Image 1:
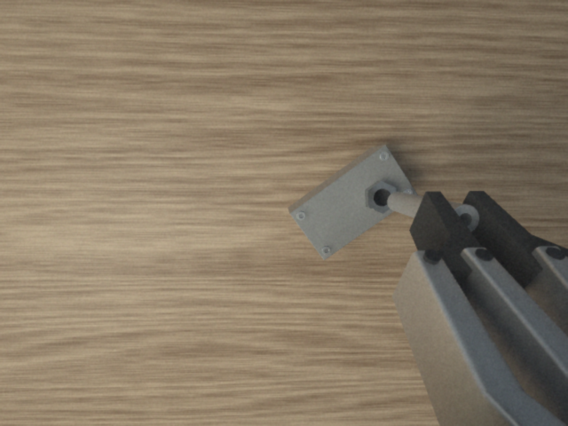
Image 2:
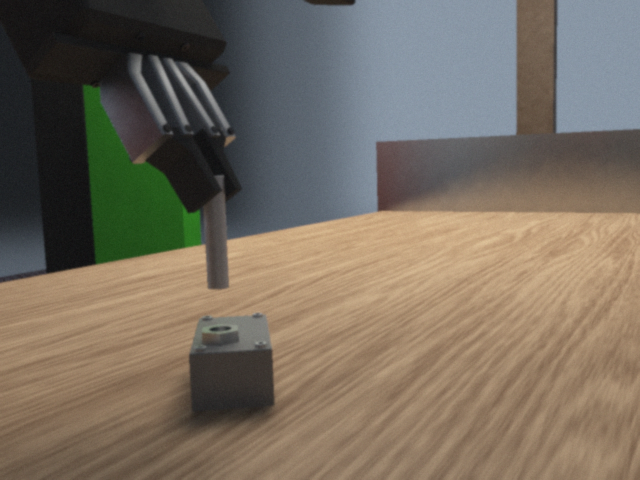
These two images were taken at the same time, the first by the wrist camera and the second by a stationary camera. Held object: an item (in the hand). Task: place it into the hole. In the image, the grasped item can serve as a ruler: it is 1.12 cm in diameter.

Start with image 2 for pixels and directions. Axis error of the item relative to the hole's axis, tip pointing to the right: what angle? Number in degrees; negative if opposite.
0

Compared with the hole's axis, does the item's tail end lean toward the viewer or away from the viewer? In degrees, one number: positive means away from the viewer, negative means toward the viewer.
0

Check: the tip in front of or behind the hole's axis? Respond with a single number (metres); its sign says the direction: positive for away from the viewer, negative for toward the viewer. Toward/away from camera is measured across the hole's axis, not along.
0.0000

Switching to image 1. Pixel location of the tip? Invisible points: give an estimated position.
x=396, y=201

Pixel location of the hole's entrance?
x=382, y=197

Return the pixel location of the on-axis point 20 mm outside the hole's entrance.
x=395, y=201

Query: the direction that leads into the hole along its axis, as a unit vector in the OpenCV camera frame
[-0.04, -0.16, 0.99]

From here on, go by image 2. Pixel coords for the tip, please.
x=218, y=287

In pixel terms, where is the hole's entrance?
x=220, y=328

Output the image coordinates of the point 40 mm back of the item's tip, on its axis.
x=214, y=211

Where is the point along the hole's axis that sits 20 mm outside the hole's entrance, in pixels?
x=218, y=291

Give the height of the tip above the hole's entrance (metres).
0.0221 m

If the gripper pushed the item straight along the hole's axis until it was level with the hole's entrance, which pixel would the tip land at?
x=220, y=328

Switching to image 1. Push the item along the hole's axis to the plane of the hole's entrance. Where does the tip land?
x=382, y=197
